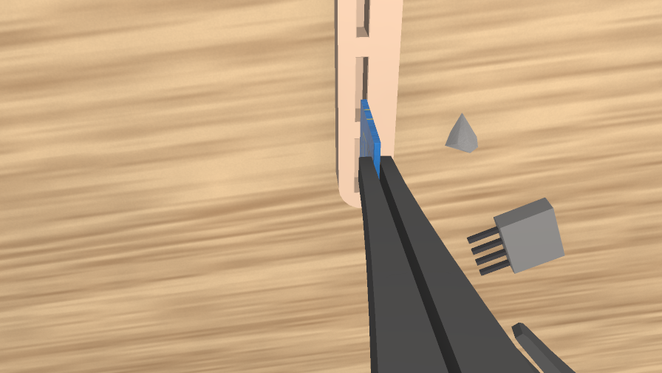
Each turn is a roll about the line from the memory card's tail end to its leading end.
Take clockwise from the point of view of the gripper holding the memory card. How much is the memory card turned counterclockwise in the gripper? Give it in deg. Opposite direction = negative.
0.0
